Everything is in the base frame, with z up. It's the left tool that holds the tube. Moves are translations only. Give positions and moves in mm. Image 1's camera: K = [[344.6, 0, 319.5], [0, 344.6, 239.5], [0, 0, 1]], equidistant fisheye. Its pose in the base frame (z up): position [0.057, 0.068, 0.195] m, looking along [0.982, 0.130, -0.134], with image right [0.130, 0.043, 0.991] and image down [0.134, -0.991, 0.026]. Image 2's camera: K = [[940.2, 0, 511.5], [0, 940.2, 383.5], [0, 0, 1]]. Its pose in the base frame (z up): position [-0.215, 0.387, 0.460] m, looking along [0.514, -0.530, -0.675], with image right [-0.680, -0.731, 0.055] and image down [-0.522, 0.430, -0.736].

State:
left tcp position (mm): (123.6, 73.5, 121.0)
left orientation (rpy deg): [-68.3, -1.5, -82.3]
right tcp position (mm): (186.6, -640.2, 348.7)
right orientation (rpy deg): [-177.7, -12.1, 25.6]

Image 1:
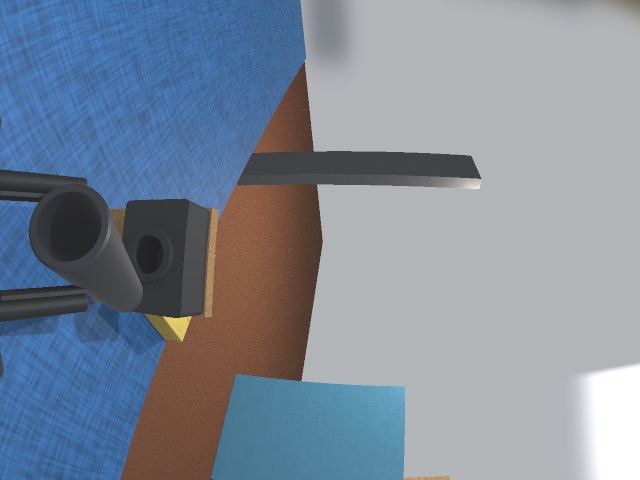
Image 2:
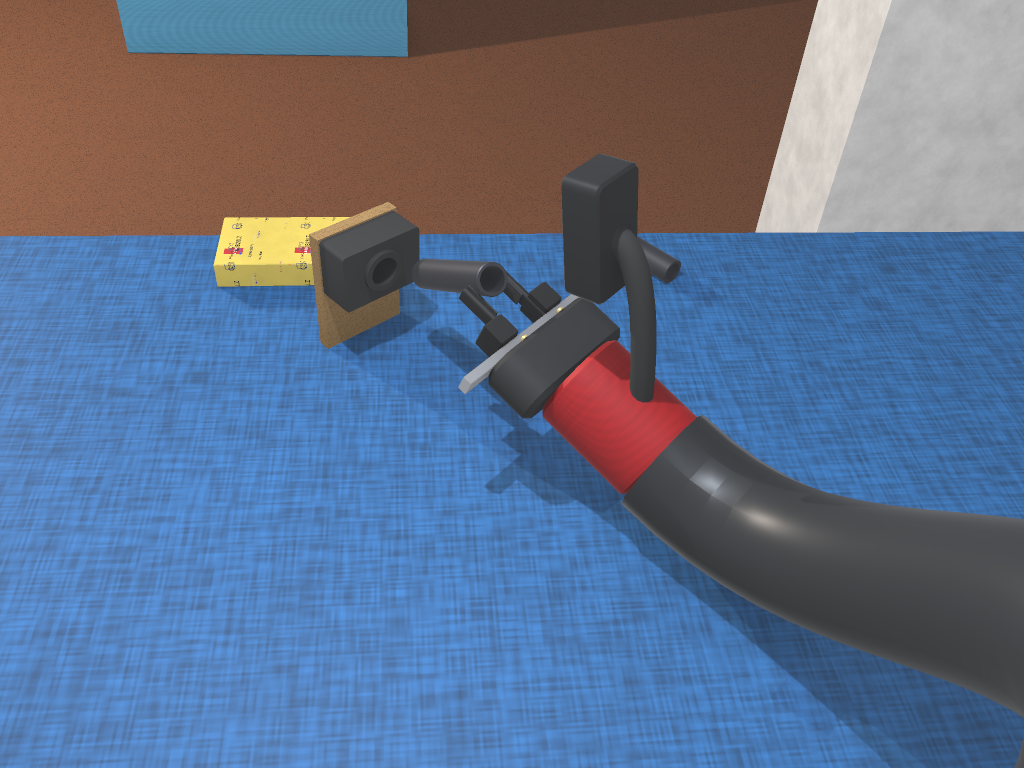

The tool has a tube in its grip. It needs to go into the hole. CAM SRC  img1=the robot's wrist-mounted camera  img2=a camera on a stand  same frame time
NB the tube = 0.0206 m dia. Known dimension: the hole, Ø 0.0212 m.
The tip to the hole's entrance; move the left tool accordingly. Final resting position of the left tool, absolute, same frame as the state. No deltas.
(142.3, 94.1, 121.4)
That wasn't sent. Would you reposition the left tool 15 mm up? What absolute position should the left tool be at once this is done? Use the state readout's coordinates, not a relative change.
(123.6, 73.5, 136.0)
